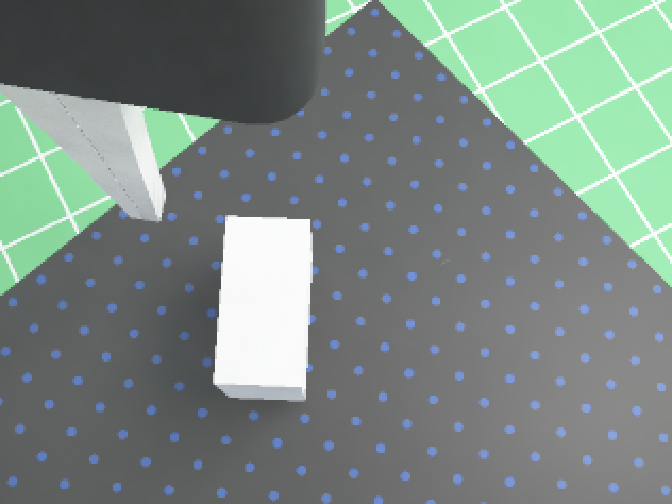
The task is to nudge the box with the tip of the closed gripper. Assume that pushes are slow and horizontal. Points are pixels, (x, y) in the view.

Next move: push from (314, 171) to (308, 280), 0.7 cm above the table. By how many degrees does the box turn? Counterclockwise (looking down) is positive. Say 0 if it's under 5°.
-10
